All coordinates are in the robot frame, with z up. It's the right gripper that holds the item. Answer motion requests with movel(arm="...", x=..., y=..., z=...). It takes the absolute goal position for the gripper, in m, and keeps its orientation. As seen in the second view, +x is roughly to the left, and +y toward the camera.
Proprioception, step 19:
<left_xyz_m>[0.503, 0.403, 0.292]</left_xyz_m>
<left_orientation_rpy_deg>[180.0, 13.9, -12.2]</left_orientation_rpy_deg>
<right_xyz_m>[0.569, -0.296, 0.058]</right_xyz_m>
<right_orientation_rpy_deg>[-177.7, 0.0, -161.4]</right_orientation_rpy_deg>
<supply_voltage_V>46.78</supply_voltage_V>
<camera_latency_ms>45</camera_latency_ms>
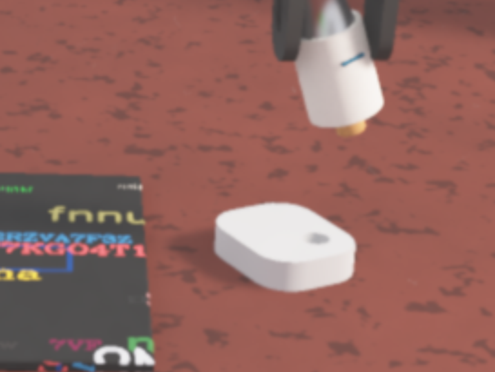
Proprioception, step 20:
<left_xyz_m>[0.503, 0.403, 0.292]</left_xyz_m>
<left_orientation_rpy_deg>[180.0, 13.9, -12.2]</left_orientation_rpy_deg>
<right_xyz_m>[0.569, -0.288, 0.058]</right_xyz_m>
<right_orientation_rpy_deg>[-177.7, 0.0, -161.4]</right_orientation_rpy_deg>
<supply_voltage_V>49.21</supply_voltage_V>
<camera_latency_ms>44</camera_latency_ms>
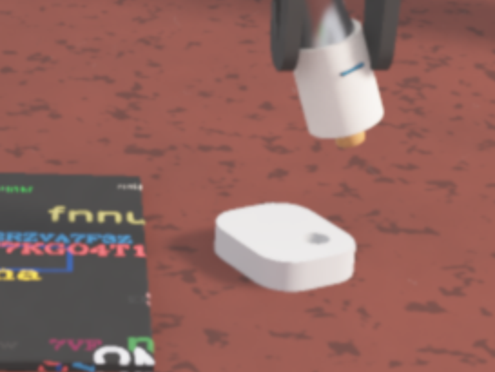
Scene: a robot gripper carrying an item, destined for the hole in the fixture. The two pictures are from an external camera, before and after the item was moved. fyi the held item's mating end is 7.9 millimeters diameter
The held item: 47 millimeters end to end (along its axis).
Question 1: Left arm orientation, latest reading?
[180.0, 13.9, -12.2]
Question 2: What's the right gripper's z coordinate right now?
0.058
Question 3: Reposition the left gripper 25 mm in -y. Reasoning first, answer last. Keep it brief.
Now at [0.503, 0.403, 0.292]
Move by [0.000, -0.025, 0.000]
x: 0.503 + 0.000 = 0.503
y: 0.403 - 0.025 = 0.378
z: 0.292 + 0.000 = 0.292
So: movel(arm="left", x=0.503, y=0.378, z=0.292)
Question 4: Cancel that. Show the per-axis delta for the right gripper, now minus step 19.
[0.000, 0.008, 0.000]
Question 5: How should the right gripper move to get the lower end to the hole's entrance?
movel(arm="right", x=0.576, y=-0.289, z=0.029)
